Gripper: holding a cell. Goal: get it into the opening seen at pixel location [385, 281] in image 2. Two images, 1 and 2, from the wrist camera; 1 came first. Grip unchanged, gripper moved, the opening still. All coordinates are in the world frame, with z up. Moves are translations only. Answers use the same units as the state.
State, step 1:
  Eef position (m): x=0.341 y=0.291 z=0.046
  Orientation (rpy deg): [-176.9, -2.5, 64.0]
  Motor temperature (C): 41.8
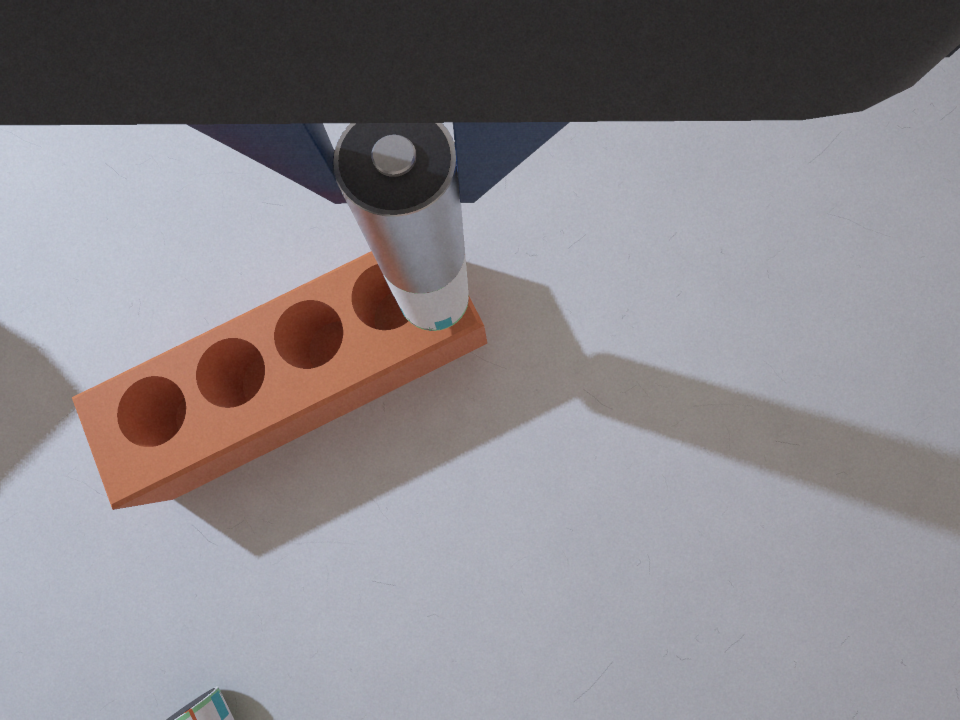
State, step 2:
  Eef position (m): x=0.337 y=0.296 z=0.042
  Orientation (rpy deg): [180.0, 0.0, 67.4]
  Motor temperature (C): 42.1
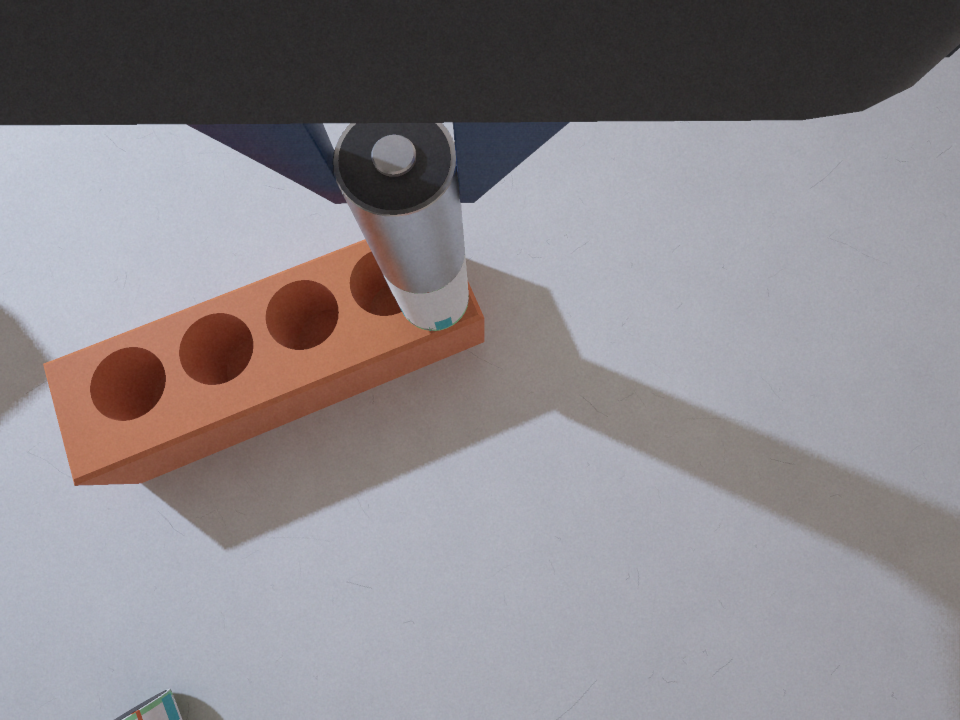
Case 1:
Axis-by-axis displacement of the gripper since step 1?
x=-0.004 y=0.005 z=-0.004
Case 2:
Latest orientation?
[180.0, 0.0, 67.4]
